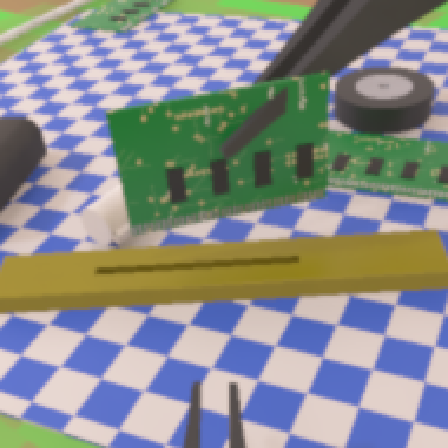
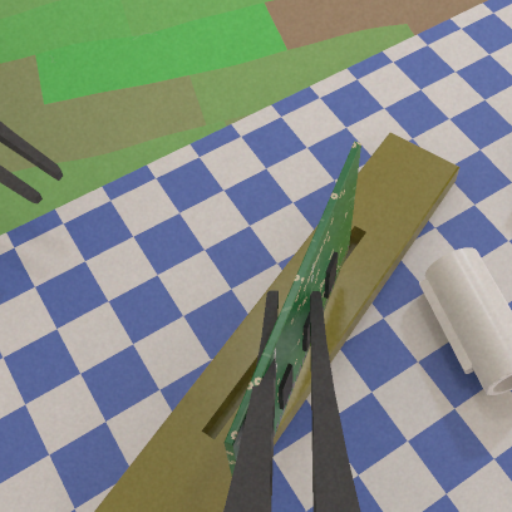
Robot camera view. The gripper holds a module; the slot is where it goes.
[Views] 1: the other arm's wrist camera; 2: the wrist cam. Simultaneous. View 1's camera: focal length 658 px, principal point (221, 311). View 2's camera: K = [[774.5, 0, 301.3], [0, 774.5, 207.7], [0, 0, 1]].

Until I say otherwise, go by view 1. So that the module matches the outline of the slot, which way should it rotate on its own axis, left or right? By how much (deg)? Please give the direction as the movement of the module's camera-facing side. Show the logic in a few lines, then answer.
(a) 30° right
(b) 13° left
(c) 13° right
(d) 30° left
Across its bottom, its midline runs from (135, 234) to (322, 197)
Matched to the slot, that would run from (135, 221) to (327, 209)
So it's rolled about 13° right
Final answer: b
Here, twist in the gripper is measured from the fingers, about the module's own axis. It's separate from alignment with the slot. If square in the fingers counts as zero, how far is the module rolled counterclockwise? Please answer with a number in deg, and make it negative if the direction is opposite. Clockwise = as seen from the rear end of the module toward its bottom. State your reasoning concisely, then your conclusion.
Across its bottom, its midline runs from (135, 234) to (322, 197)
Square in the fingers, that would run from (146, 252) to (306, 182)
So it's rolled about 20° clockwise
Final answer: -20
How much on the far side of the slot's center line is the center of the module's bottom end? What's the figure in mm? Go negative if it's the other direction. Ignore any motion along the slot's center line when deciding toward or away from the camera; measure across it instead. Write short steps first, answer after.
View 1: bottom at (230, 215), slot at (196, 265)
View 2: bottom at (299, 365), slot at (290, 323)
Let g be the gap along the axis, d the offset away from view 1's camera, and s the offset to the right in view 1
s ≈ 13.4 mm
In view 1 it looks 15.0 mm out along the axis: 0.79 g + 0.61 d - 0.02 s = 15.0
In view 2 it looks 1.9 mm across the axis (right is positive): 0.87 d - 0.48 s = 1.9
Solving: g = 11.9 mm, d = 9.6 mm
Final answer: 9.6
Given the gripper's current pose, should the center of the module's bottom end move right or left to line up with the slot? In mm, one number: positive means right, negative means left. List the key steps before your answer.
Bottom at (230, 215), slot at (196, 265)
Gap along the axis ≈ 11.9 mm
Pushed straight in, it lands at (233, 244)
Its miss has a component of 39.0 px right
Scale that way ≈ 2.92 px/mm
Offset = 39.0 / 2.92 = 13.4 mm
Final answer: -13.4
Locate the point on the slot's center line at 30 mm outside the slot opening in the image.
(185, 189)
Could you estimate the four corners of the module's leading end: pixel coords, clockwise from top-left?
(135, 233), (321, 196), (323, 198), (135, 235)
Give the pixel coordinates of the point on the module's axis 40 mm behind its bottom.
(220, 103)
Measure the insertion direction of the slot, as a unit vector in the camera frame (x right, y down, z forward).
[0.09, 0.74, 0.67]
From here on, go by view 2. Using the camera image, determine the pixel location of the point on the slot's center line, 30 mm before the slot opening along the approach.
(290, 265)
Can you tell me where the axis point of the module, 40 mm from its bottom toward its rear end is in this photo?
(300, 283)
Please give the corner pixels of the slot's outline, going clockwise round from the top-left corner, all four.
(354, 225), (366, 232), (214, 439), (201, 431)
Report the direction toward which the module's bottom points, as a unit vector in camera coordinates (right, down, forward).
[-0.01, 0.56, 0.83]
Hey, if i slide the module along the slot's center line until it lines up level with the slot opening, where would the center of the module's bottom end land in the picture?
(298, 384)
